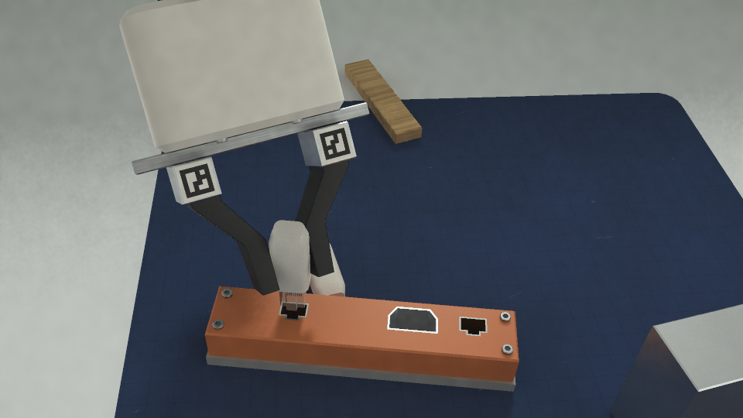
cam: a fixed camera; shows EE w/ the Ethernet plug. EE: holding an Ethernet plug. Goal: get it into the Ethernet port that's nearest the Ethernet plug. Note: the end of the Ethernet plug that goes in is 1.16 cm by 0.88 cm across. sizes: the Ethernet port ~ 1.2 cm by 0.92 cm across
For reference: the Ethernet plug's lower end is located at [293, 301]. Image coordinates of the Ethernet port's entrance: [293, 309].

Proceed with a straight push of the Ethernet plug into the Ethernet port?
Yes. It's lined up and straight, so slide it straight in.

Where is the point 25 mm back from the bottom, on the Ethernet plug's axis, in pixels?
[291, 268]

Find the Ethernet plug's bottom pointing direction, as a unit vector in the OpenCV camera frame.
[-0.03, 0.71, 0.70]

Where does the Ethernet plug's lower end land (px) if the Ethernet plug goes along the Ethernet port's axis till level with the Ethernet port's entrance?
[293, 309]

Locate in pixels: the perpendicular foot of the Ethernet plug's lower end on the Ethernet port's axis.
[293, 301]
